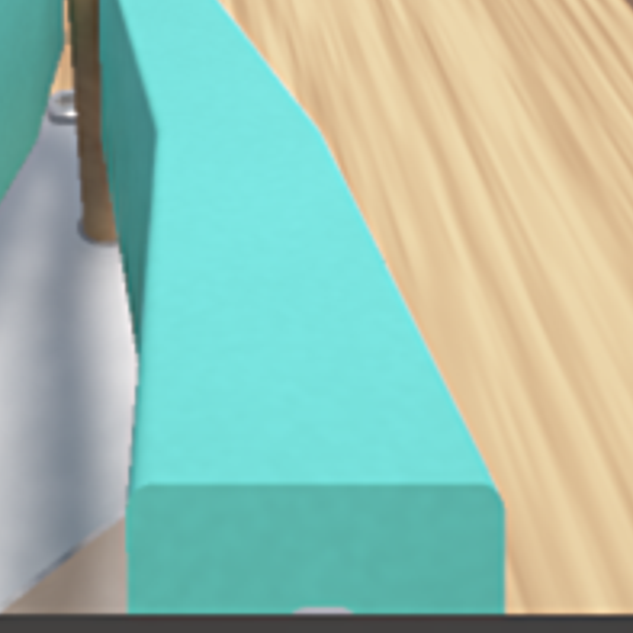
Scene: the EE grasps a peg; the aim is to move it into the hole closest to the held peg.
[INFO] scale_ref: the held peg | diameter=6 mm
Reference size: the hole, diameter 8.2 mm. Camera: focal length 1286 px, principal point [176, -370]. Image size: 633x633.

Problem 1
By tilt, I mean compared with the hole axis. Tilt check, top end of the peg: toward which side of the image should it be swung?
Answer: Right

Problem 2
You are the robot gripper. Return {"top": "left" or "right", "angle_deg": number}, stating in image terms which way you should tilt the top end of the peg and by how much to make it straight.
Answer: {"top": "right", "angle_deg": 2}

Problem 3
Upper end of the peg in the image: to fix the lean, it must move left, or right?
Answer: right

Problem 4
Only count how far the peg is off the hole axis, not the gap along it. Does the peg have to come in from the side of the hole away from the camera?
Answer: No

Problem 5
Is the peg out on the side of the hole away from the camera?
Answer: No

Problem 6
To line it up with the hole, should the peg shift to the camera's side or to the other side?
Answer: the other side

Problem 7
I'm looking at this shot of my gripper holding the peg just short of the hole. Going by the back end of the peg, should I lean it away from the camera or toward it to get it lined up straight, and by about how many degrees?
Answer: Toward the camera, 7°

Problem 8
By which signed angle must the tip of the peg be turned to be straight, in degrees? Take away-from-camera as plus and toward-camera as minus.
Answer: +7°

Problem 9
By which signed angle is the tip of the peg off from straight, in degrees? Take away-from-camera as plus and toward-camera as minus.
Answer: -7°
